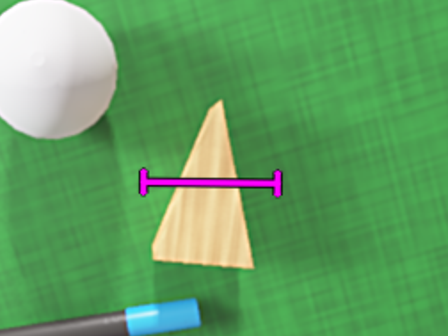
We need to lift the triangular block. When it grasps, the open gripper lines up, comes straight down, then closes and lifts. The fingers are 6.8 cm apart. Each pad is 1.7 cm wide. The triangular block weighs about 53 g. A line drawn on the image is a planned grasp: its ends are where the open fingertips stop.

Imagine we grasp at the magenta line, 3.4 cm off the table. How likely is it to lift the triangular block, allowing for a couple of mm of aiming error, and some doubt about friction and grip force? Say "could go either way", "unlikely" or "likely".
likely
